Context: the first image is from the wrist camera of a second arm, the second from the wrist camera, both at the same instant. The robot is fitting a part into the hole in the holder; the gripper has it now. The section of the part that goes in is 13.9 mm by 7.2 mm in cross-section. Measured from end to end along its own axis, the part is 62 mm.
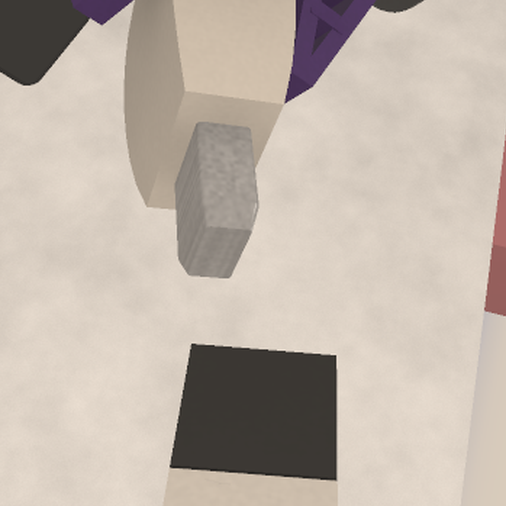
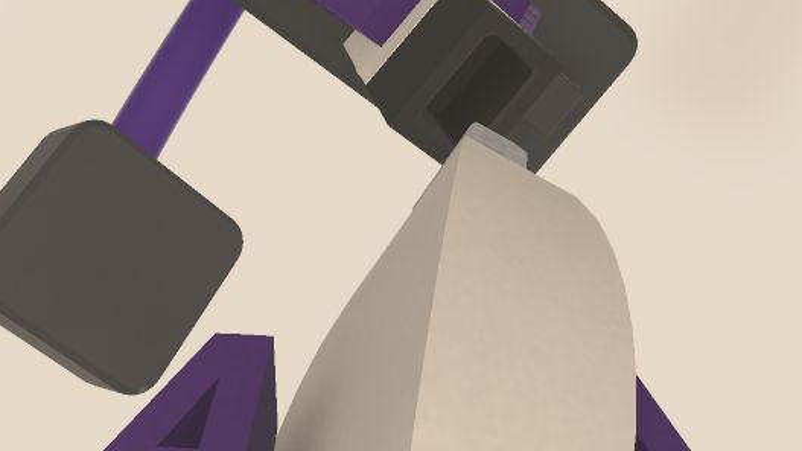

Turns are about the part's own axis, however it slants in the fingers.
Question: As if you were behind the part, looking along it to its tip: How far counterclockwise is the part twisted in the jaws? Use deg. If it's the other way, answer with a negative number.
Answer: -26.4

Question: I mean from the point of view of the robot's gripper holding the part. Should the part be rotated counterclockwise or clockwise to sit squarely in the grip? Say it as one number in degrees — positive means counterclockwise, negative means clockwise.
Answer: +26.4

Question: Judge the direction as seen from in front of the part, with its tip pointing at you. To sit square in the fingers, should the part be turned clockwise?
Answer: yes
